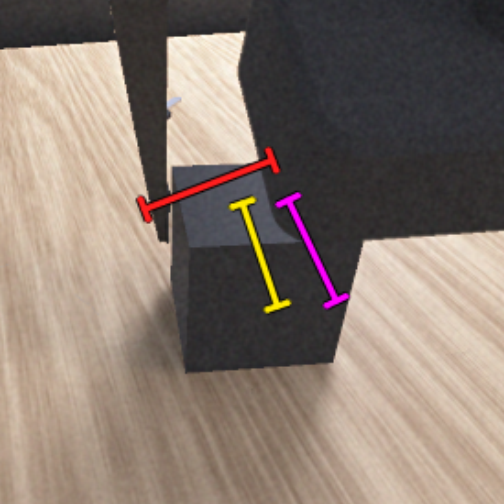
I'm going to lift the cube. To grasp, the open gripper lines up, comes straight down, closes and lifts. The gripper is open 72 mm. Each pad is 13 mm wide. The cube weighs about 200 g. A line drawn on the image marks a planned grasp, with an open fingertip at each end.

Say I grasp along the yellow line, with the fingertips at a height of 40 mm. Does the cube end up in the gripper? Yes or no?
Yes
